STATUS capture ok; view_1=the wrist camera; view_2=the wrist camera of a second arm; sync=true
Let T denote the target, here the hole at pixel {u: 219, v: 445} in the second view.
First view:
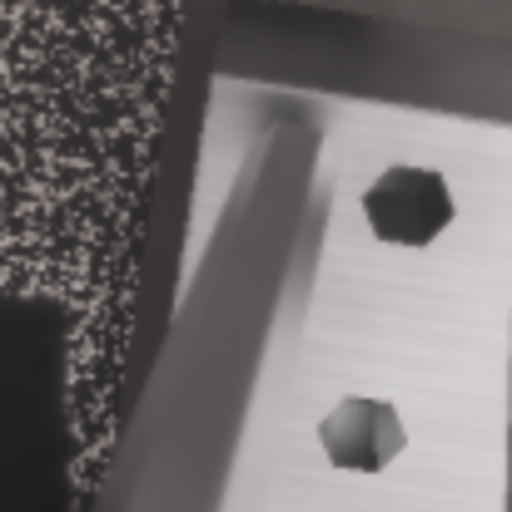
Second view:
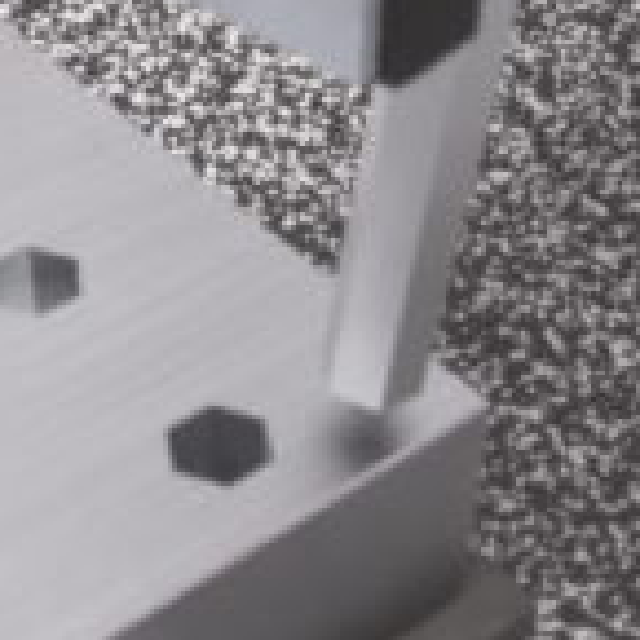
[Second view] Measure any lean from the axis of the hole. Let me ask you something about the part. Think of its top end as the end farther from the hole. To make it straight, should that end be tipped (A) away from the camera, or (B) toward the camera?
B

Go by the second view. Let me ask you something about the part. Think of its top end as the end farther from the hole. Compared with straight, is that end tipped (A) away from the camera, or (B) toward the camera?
A

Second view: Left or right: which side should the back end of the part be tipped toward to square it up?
Left

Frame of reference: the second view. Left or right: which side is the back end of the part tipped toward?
Right

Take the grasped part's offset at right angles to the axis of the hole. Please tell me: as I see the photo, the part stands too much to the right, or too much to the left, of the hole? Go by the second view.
Too much to the right

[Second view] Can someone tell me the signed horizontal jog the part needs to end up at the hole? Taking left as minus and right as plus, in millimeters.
-11.0 mm

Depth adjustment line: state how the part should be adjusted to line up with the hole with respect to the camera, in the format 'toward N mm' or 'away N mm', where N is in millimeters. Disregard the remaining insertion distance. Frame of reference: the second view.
toward 4.5 mm

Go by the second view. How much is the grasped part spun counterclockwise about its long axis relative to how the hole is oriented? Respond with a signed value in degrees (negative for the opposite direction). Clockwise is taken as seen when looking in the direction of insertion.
-4
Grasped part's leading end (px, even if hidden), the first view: x=293, y=160
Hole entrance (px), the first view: x=408, y=206
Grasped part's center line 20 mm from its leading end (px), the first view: x=254, y=279
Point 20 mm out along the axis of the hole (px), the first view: x=432, y=342
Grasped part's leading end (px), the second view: x=369, y=380
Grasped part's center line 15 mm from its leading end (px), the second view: x=406, y=215
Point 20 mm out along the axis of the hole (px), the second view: x=219, y=232
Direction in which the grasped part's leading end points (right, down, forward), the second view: [-0.17, 0.71, 0.69]
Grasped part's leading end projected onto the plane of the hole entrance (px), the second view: x=367, y=409
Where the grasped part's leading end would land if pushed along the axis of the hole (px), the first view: x=293, y=145

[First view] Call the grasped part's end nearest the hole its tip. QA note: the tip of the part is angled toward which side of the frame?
Right

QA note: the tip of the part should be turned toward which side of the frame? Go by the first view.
Left
